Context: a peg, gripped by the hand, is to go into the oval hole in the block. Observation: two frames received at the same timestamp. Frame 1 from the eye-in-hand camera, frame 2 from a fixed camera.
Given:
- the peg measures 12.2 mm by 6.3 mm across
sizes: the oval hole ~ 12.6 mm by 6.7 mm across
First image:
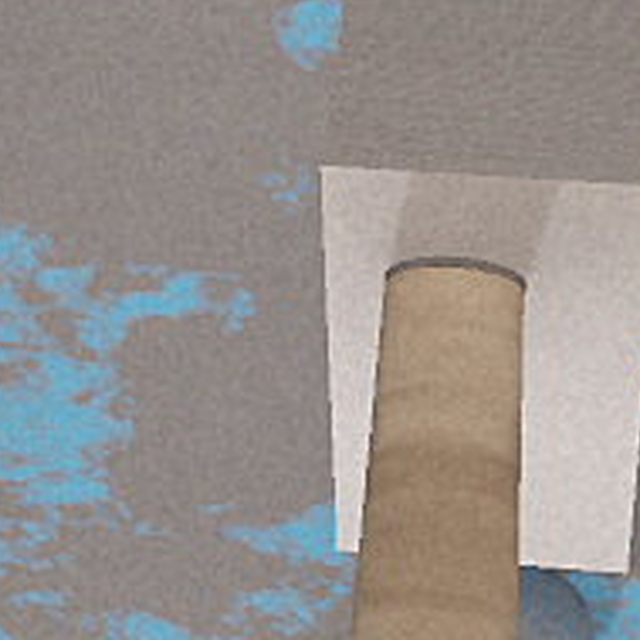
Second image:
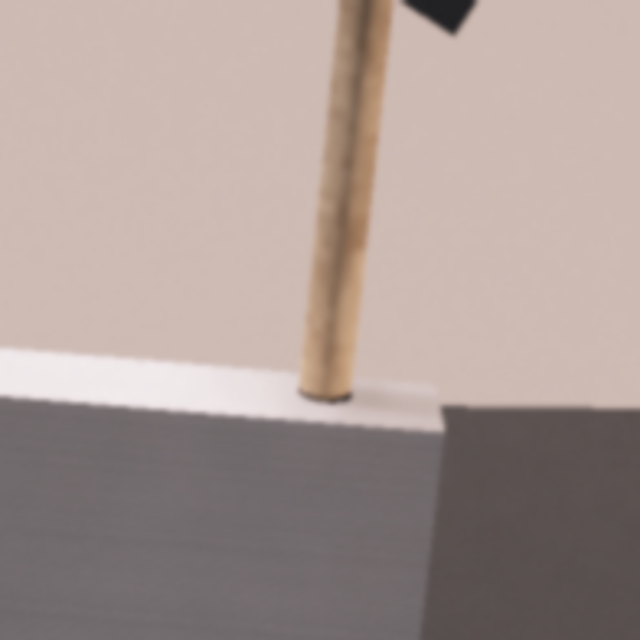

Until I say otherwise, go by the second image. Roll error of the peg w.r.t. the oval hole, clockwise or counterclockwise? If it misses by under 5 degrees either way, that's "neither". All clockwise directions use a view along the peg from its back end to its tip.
neither
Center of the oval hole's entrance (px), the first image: (455, 282)
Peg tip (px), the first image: (454, 284)
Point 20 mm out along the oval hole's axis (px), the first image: (442, 491)
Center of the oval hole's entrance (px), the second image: (324, 393)
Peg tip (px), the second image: (324, 392)
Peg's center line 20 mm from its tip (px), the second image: (342, 222)
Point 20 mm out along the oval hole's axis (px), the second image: (343, 223)
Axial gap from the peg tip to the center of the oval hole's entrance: 0.02 cm
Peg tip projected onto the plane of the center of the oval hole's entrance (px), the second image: (324, 393)
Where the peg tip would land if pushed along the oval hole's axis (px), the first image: (454, 282)
